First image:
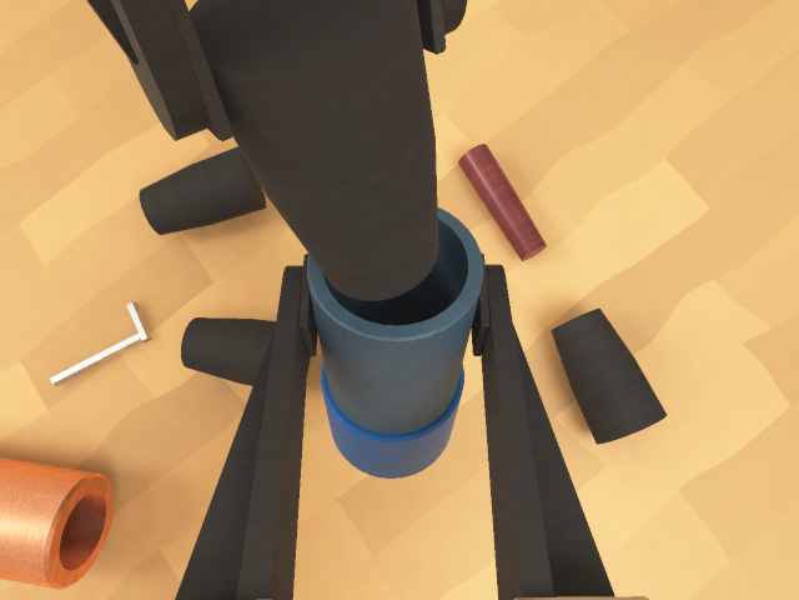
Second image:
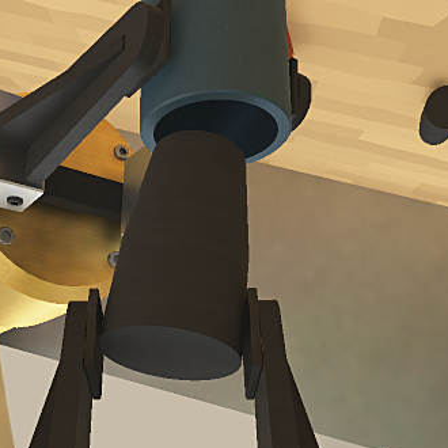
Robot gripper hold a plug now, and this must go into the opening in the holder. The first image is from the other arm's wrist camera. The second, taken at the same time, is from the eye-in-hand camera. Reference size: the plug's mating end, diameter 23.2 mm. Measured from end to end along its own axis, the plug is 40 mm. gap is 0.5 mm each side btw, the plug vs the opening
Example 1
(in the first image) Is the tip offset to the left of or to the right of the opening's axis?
left
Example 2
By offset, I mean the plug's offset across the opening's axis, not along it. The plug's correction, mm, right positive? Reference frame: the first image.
2.4 mm
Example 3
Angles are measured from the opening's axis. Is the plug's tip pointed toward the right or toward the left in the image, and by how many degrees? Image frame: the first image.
Toward the right, 12°
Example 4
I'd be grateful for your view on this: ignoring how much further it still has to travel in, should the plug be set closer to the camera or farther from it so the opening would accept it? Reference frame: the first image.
farther
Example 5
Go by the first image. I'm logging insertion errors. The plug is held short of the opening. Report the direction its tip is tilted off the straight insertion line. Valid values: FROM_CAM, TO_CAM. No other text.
TO_CAM
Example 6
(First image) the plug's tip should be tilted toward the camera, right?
no
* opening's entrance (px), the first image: (395, 262)
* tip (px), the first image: (380, 253)
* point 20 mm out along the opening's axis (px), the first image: (397, 176)
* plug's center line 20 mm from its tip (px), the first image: (346, 154)
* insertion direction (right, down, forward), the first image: [-0.02, 0.54, 0.84]
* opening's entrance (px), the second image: (215, 134)
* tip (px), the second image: (198, 162)
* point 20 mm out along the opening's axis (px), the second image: (217, 231)
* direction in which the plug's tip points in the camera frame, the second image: [0.15, -0.91, 0.39]
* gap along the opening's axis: 5.4 mm
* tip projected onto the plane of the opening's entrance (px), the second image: (198, 136)
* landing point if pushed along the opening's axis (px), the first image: (380, 273)
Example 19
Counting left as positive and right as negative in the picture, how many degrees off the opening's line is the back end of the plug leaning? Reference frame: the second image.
8°
